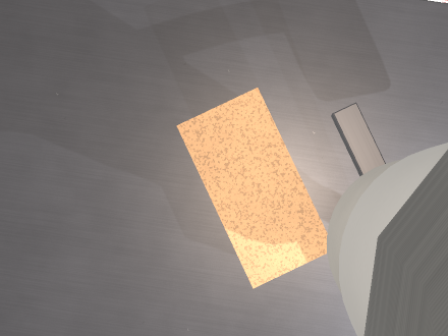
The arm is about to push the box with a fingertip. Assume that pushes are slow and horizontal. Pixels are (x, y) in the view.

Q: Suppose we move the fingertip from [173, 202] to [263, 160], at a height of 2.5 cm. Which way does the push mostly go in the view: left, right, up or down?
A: right

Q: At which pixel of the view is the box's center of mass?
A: [259, 187]

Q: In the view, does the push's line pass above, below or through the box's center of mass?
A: Above it

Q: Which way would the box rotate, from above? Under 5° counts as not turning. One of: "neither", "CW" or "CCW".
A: CW
